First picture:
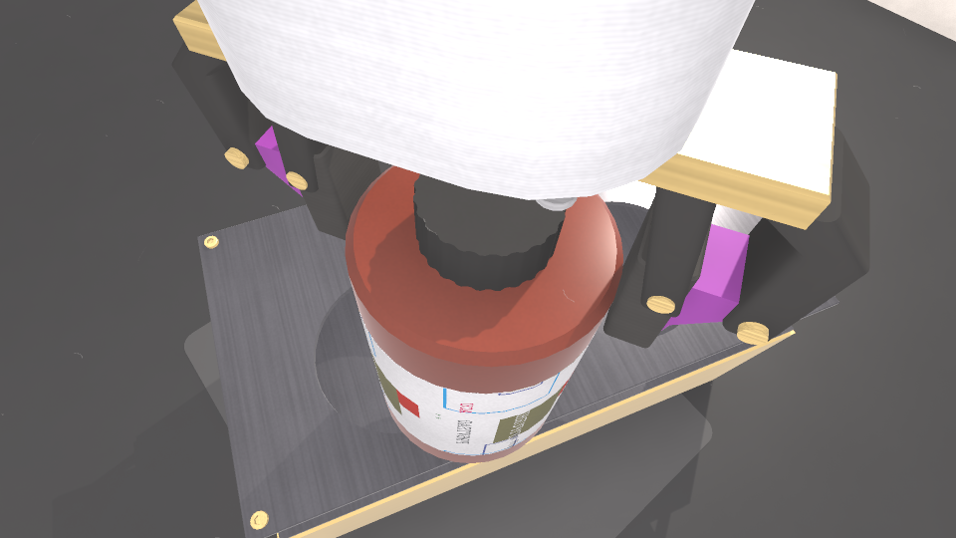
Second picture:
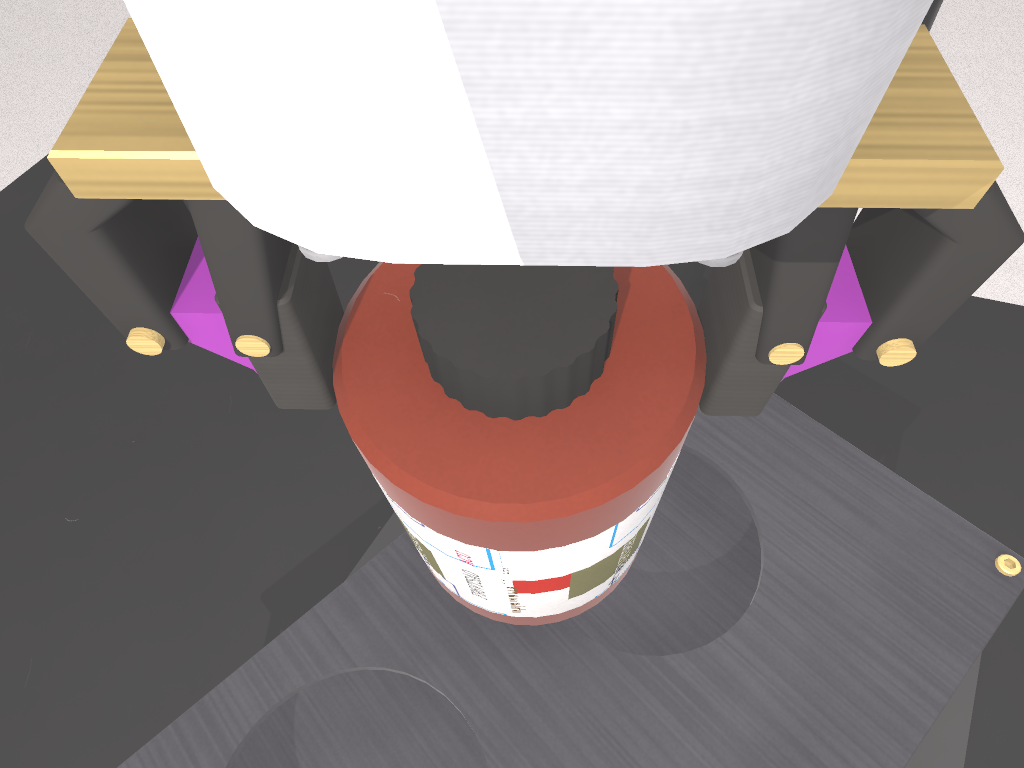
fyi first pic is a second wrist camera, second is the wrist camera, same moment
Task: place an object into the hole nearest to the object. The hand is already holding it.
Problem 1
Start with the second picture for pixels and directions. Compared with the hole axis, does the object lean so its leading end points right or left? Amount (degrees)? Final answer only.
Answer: Left, 1°

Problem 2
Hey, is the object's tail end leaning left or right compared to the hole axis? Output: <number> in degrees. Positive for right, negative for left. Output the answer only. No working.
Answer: +1

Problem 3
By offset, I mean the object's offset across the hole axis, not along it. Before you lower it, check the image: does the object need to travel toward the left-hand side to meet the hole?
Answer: No

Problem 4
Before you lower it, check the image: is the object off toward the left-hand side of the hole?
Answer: Yes

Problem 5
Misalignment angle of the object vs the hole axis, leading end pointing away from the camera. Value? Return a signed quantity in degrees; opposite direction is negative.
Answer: +7

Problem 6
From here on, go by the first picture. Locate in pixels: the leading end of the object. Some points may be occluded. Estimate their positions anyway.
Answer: (469, 375)

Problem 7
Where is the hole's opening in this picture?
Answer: (399, 345)

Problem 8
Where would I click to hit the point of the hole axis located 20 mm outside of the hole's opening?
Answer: (391, 327)

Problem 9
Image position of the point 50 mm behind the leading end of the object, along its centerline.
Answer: (477, 305)

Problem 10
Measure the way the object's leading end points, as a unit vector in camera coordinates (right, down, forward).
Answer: [-0.06, 0.55, 0.83]

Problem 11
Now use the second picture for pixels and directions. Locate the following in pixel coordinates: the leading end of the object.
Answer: (528, 508)

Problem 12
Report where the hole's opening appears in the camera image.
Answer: (641, 533)

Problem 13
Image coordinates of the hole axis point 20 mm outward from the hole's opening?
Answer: (649, 499)

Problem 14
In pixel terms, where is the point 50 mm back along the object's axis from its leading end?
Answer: (522, 425)

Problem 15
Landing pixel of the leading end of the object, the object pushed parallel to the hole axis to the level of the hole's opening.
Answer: (530, 525)

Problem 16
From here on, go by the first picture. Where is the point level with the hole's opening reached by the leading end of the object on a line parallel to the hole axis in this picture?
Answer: (469, 382)
